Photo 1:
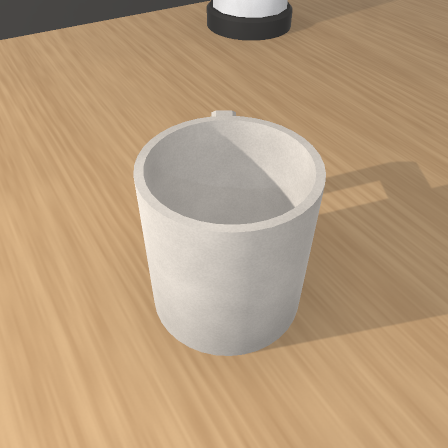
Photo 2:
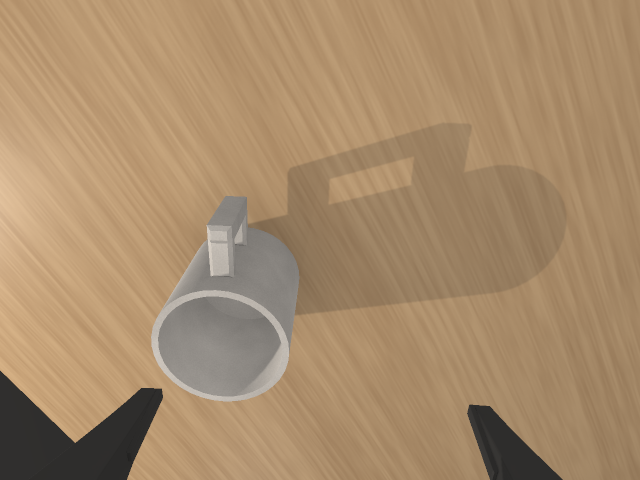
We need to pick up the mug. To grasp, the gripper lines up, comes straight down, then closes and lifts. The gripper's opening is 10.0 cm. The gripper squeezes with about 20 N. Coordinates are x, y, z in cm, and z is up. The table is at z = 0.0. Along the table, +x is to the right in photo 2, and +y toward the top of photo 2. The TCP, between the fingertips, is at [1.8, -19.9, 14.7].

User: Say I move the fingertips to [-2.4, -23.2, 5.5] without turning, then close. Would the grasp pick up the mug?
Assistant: Yes.

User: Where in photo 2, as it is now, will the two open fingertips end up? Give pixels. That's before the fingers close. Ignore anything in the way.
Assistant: [153, 314] and [336, 324]

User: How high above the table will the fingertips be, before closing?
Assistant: 5.5 cm
